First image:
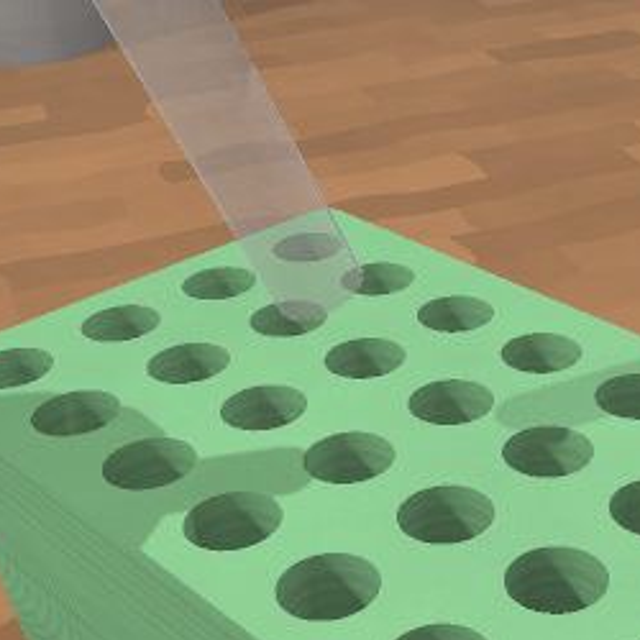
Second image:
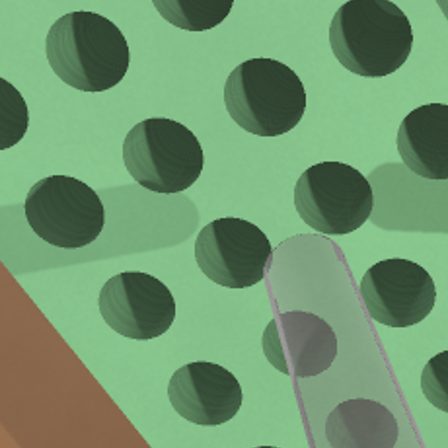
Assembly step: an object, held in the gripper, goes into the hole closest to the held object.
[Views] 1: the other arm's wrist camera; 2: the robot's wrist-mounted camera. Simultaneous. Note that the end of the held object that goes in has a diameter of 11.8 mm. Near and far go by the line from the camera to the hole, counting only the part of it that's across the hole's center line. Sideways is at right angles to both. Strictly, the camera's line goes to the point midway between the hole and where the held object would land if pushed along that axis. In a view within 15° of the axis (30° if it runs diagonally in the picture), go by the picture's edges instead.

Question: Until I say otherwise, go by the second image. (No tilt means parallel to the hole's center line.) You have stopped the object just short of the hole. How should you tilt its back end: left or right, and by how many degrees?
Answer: Left, 20°
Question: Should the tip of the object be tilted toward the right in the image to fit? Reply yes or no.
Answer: yes
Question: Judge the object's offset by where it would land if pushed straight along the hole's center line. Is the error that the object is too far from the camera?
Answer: Yes
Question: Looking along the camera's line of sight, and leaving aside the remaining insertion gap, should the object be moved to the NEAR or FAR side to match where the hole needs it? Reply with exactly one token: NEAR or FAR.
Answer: NEAR
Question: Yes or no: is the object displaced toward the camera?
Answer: No
